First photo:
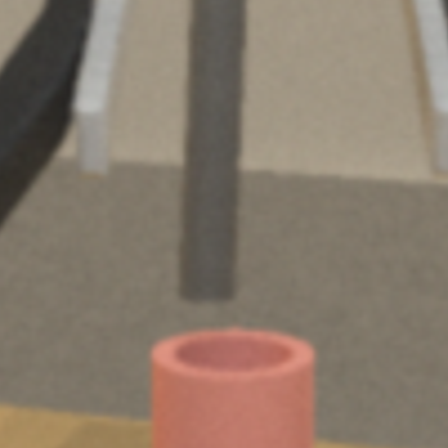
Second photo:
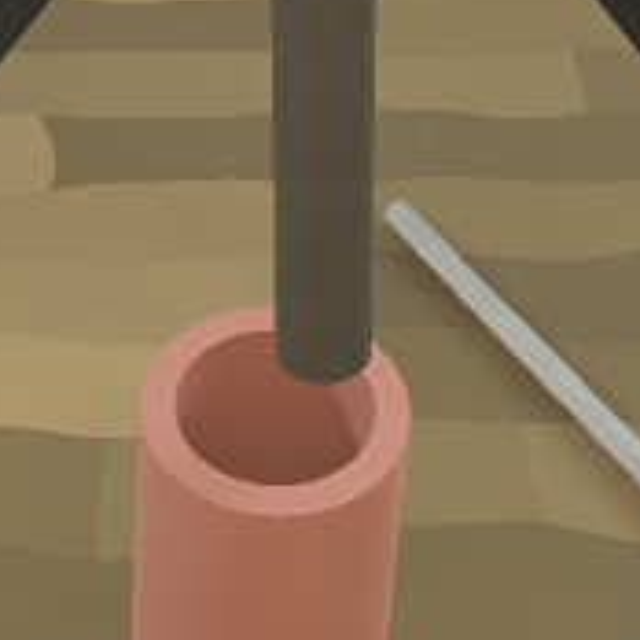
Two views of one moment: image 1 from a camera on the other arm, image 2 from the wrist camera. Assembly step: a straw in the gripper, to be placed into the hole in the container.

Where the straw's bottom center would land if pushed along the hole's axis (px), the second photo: [317, 429]
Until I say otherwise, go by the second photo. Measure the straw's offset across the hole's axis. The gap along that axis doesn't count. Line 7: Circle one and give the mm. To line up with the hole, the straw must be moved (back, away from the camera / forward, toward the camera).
Back, away from the camera, 2 mm
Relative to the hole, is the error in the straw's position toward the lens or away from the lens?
Toward the lens
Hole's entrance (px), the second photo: [275, 404]
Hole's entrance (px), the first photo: [233, 353]
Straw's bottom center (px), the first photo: [206, 296]
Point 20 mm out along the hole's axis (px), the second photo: [289, 210]
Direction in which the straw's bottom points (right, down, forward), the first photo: [-0.04, 1.00, 0.04]
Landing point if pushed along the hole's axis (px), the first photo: [206, 357]
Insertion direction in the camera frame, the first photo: [0.00, 1.00, 0.09]
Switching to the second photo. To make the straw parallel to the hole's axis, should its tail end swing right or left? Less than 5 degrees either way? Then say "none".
none
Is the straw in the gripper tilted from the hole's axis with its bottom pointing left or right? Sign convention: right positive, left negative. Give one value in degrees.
4
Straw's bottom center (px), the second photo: [323, 348]
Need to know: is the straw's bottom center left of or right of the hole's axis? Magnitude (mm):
4 mm right
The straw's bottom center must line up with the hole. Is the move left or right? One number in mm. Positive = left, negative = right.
4
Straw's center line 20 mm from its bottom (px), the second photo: [323, 141]
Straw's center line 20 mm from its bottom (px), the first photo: [212, 152]
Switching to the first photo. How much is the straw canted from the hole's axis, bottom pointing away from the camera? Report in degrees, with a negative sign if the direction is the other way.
-3
